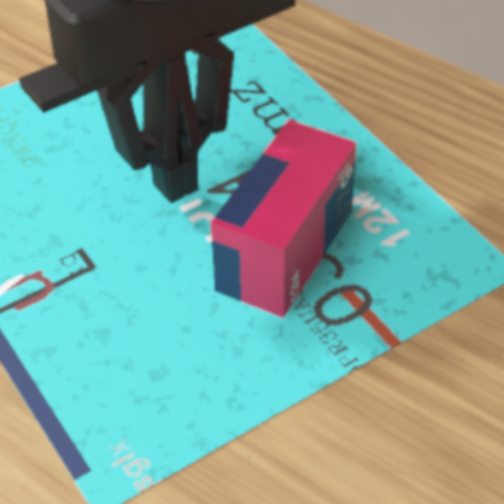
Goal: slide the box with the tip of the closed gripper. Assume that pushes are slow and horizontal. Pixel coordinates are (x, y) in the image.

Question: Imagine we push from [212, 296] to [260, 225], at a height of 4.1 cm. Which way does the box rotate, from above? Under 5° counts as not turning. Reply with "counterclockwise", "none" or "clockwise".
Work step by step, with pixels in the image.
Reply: In the image, it goes mostly up.
The center of mass is at [286, 216]. Projected to the push's height, it's at [286, 187].
The push's line passes through the center of mass.
Pushing up, through the center of mass, slides it with almost no turn.
Answer: none
